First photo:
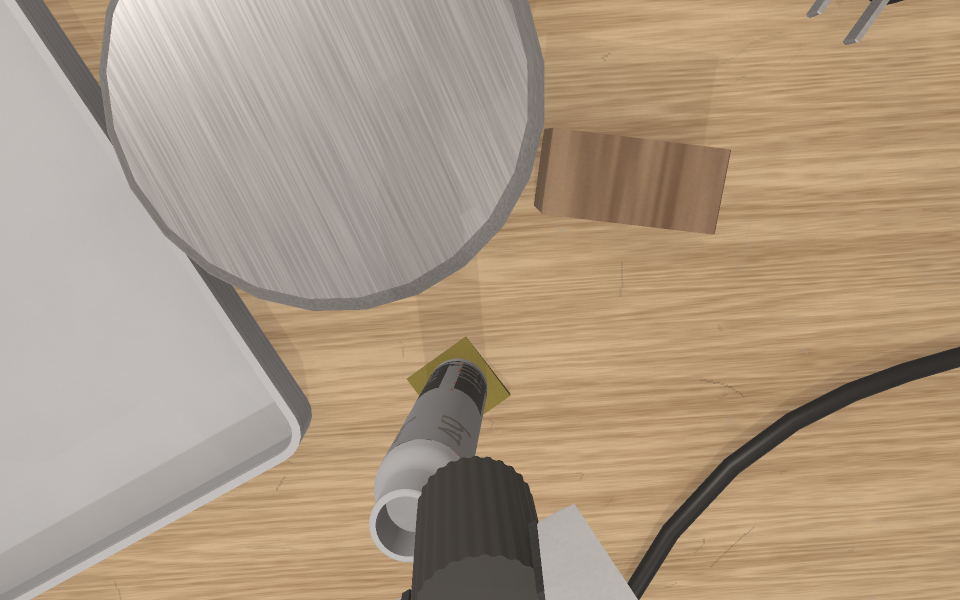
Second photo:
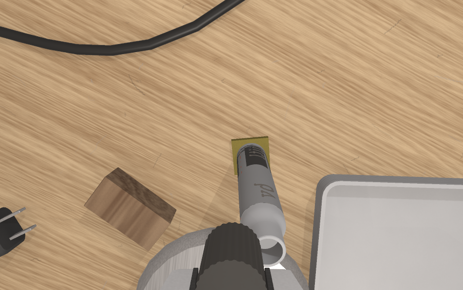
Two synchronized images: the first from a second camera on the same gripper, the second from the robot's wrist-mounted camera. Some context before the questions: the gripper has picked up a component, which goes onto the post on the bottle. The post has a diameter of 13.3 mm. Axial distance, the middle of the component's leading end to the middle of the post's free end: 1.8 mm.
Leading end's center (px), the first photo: (475, 509)
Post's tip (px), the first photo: (406, 526)
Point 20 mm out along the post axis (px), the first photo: (384, 587)
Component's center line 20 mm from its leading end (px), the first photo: (481, 586)
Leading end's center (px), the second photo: (232, 248)
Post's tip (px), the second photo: (267, 251)
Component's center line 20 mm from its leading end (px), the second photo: (231, 280)
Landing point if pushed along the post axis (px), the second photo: (232, 245)
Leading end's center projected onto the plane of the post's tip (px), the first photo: (476, 504)
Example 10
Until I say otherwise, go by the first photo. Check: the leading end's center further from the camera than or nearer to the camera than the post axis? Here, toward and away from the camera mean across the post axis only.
Nearer
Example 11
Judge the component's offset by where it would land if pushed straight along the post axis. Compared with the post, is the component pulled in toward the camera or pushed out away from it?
Pulled in
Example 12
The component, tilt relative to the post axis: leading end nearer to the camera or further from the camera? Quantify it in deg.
Nearer, 6°
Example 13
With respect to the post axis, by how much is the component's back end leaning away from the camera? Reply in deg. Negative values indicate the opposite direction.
6
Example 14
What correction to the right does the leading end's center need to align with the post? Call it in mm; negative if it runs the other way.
-10.6
